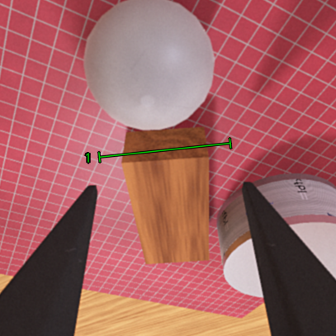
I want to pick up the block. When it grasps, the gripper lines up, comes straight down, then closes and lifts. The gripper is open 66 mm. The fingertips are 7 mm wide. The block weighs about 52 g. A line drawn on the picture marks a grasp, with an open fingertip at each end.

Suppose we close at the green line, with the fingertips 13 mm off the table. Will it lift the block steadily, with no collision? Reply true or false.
true
